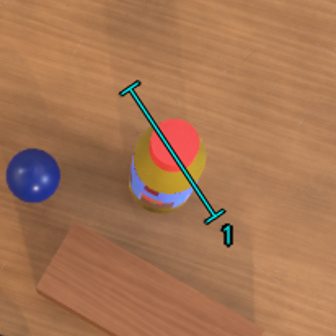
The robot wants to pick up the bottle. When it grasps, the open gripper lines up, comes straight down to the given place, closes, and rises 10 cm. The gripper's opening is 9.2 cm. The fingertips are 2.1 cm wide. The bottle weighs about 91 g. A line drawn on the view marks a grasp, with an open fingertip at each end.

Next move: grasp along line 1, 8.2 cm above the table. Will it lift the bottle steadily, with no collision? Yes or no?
Yes
